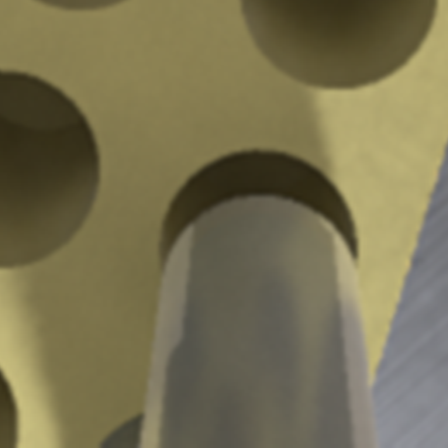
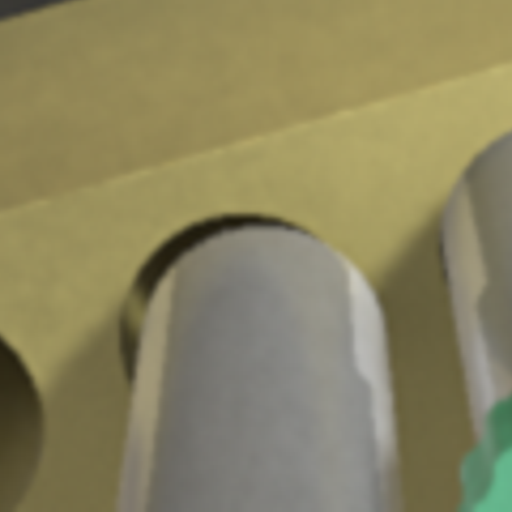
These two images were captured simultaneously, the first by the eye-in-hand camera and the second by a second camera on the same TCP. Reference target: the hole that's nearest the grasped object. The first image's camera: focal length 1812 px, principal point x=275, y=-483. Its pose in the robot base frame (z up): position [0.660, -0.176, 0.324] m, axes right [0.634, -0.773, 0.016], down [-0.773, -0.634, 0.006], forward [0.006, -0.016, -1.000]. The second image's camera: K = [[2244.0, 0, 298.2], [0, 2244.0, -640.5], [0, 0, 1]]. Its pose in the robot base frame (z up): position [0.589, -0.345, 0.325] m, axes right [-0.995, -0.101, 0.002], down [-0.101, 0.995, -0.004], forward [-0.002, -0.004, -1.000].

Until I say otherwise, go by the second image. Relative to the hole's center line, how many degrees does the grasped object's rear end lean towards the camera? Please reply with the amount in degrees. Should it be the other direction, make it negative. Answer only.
0
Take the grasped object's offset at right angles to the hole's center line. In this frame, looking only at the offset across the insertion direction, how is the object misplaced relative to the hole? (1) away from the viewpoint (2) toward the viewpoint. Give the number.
2
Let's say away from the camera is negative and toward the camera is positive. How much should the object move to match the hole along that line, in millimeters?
-1.9 mm
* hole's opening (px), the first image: x=258, y=248
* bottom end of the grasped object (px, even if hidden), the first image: x=260, y=291
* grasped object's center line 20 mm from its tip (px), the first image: x=259, y=363
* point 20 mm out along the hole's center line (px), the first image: x=259, y=314
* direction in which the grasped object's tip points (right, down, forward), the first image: [-0.01, 0.00, 1.00]
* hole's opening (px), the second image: x=242, y=335
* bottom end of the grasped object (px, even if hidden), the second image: x=263, y=345
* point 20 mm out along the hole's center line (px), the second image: x=237, y=422
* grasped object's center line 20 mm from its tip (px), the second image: x=261, y=437
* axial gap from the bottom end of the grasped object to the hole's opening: 6.5 mm
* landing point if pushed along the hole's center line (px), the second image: x=264, y=319
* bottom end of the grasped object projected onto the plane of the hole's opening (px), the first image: x=259, y=270
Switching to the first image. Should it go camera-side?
Yes.
